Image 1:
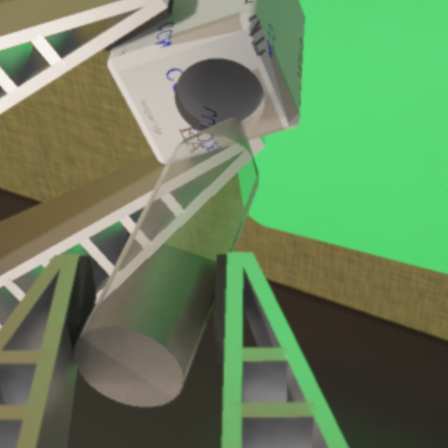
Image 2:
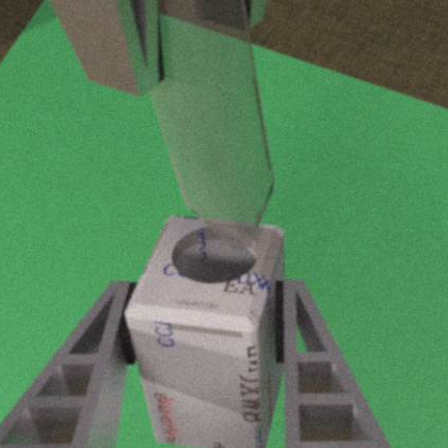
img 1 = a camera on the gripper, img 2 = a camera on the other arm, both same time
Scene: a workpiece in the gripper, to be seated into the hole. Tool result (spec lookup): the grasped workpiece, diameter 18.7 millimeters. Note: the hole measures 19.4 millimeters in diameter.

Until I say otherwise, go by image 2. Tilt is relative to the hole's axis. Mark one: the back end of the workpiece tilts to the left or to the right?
left
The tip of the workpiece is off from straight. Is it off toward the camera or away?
away
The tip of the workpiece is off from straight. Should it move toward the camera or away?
toward
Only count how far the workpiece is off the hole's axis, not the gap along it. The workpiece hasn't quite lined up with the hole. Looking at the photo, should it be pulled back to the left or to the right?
It should be pulled back to the left.
